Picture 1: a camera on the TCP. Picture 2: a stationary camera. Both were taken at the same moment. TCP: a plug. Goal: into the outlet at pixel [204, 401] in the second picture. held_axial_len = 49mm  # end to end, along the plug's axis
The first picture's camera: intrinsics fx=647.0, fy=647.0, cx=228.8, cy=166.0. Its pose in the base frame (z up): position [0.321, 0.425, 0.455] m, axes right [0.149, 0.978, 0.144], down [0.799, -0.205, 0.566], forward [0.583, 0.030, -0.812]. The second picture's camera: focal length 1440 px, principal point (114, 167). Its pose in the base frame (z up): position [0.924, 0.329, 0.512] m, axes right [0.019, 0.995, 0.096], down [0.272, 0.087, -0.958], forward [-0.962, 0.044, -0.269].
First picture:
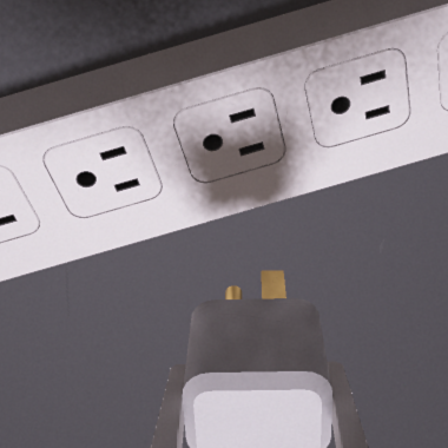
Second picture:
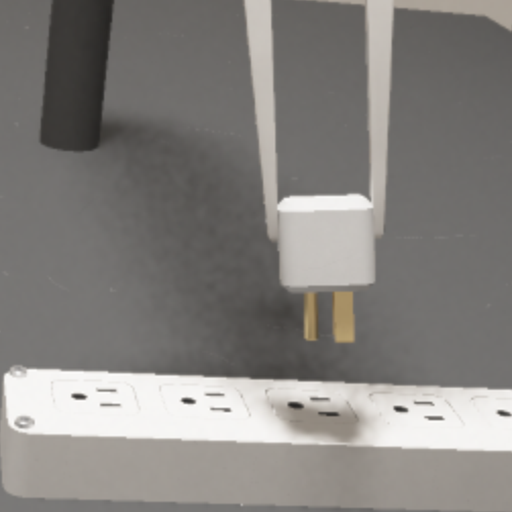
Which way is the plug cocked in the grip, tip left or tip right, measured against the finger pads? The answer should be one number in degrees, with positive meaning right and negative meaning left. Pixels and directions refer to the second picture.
0

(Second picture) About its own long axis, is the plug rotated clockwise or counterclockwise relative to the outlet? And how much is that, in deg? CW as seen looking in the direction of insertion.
clockwise, 12°

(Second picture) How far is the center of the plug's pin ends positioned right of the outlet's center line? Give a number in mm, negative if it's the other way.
41.1

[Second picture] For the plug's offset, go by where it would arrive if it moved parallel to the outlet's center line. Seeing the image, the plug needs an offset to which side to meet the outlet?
The left

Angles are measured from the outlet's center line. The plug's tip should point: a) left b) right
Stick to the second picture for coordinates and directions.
a

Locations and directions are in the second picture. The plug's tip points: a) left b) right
b

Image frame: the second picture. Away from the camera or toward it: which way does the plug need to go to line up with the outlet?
away

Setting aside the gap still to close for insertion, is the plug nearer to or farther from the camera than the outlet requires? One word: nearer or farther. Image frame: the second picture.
nearer

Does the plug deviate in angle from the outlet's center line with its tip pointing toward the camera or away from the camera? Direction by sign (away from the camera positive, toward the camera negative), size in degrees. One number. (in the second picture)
-10

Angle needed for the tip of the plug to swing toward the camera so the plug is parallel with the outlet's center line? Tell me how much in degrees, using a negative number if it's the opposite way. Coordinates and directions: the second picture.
-10
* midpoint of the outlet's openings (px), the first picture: (104, 174)
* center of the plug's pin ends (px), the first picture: (254, 291)
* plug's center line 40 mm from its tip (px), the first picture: (257, 394)
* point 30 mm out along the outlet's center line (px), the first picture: (102, 237)
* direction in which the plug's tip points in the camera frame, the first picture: [0.02, -0.42, 0.91]
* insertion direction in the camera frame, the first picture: [-0.14, -0.57, 0.81]
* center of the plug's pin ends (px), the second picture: (328, 339)
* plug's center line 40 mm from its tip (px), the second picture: (325, 225)
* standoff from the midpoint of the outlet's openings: 38.3 mm
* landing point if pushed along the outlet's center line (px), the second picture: (314, 438)
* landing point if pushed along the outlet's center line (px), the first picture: (234, 208)

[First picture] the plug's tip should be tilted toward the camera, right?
yes
